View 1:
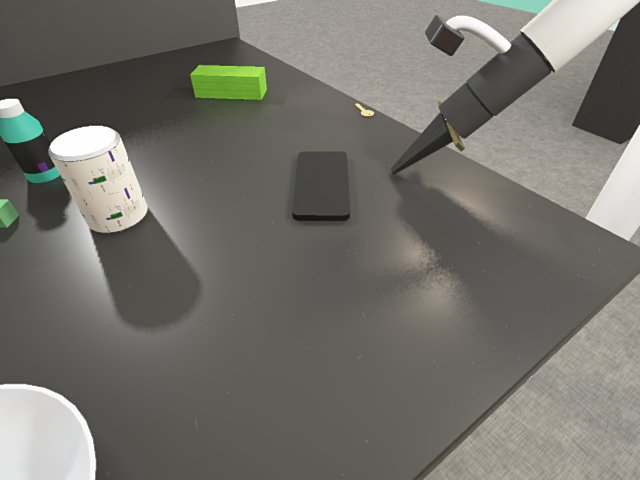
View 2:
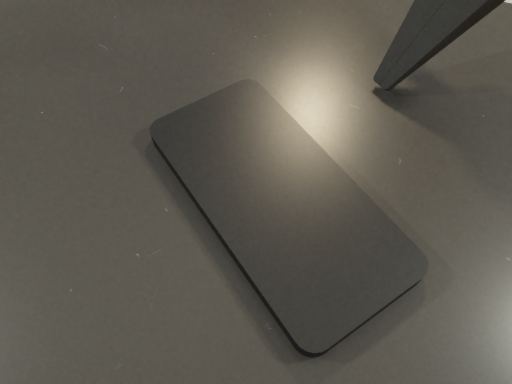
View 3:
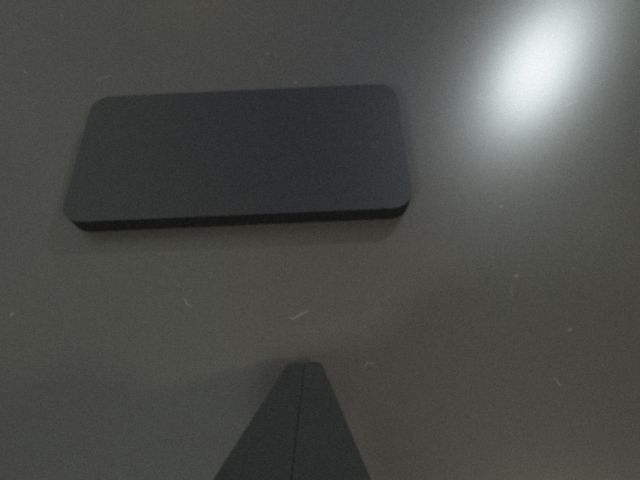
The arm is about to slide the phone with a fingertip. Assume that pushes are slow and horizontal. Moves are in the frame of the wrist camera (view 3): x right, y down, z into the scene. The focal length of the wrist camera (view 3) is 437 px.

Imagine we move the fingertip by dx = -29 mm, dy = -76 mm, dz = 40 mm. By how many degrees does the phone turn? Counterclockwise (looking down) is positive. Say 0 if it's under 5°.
0

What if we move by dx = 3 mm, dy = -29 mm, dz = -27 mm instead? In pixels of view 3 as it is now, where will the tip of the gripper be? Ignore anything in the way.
(311, 300)

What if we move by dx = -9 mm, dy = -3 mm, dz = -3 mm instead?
(280, 361)
